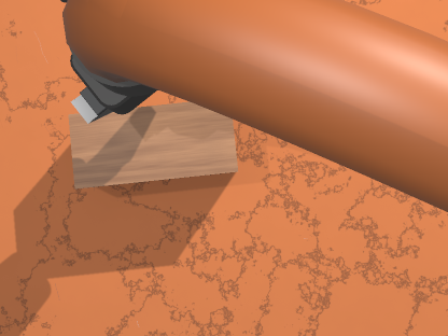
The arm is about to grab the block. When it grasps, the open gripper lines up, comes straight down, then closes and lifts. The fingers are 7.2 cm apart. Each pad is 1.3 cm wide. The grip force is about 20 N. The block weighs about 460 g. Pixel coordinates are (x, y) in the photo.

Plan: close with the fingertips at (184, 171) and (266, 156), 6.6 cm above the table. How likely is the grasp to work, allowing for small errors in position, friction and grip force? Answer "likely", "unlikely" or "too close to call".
unlikely
